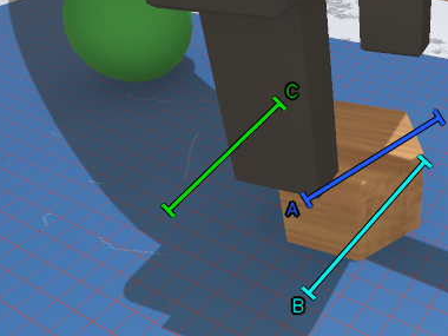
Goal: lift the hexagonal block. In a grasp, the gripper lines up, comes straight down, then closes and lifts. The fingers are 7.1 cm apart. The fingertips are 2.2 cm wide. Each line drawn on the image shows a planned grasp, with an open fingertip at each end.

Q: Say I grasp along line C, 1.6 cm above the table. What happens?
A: The fingers miss it, and close on air.
